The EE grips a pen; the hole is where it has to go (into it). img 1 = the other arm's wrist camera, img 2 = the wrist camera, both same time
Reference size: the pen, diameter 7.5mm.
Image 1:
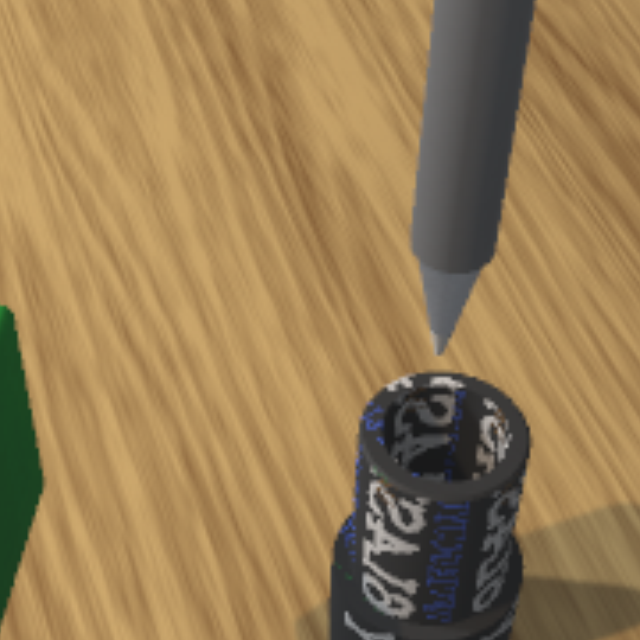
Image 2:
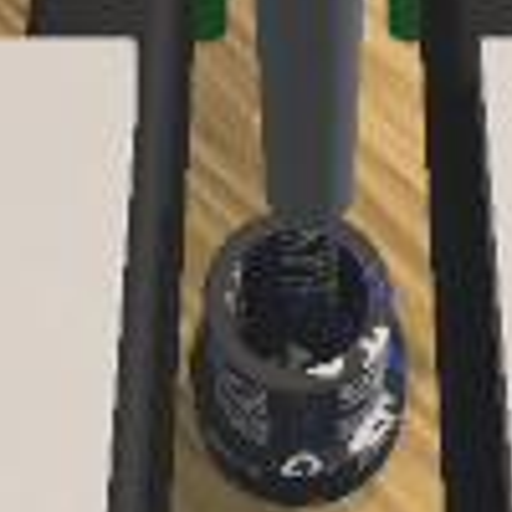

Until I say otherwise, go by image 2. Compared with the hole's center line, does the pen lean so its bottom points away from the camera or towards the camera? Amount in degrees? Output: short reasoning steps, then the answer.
If it were straight, the pen would be seen about 18° from end-on
It's seen about 17° from end-on
Its upper end leans 18 - 17 = 1° towards the camera, so its bottom points away from the camera
=> Away, 1 degree

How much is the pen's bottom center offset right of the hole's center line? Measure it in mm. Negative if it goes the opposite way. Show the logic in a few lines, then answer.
Bottom at (310, 235), hole at (298, 298)
Gap along the axis ≈ 12.7 mm
Pushed straight in, it lands at (309, 277)
Its miss has a component of 11.8 px right
Scale that way ≈ 10.95 px/mm
Offset = 11.8 / 10.95 = 1.1 mm
=> 1.1

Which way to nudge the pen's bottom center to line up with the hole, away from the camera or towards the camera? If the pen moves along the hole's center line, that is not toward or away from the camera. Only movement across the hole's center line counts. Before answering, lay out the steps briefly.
Image 2: bottom at (310, 235), hole at (298, 298)
Image 1: bottom at (438, 353), hole at (445, 432)
Let g be the gap along the axis, d the offset away from image 2's camera, and s the offset to the right in image 2
s ≈ 1.1 mm
In image 2 it looks 5.4 mm out along the axis: 0.28 g + 0.96 d - 0.01 s = 5.4
In image 1 it looks 7.2 mm out along the axis: 0.66 g - 0.72 d + 0.23 s = 7.2
Solving: g = 12.6 mm, d = 1.9 mm
=> Towards

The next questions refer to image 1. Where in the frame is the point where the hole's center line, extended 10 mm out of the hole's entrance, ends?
(454, 363)

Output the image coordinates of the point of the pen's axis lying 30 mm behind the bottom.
(473, 86)

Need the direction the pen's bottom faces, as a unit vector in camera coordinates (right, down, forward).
[-0.08, 0.65, 0.76]

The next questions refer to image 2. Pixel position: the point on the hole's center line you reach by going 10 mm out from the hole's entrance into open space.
(297, 266)

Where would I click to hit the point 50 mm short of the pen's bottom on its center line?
(309, 24)

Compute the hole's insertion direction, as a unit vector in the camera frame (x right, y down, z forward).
[0.00, 0.49, 0.87]

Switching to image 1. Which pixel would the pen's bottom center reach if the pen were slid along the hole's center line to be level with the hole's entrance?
(427, 441)
